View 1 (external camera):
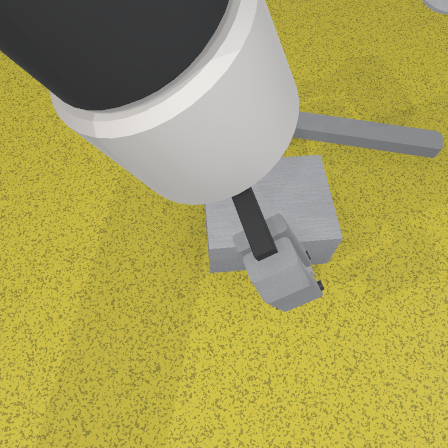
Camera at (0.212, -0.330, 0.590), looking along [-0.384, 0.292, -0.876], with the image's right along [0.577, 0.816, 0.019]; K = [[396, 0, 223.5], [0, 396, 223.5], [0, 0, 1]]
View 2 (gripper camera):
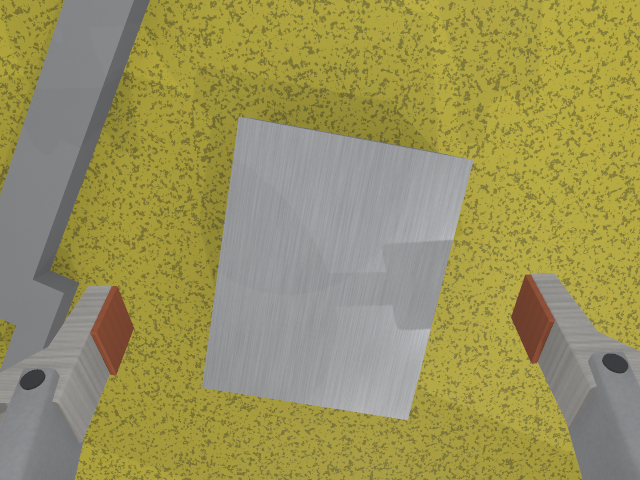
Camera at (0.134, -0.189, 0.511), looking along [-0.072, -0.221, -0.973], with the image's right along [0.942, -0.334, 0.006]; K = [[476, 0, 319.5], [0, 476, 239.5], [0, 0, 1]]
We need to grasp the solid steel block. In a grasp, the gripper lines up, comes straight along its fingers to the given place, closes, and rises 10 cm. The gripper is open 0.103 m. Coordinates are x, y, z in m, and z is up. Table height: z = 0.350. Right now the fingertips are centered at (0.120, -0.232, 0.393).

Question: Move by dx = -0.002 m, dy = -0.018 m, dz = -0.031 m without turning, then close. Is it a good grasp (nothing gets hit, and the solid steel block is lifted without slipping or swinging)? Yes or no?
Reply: No

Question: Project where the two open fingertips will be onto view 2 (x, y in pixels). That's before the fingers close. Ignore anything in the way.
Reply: (178, 323) and (486, 314)
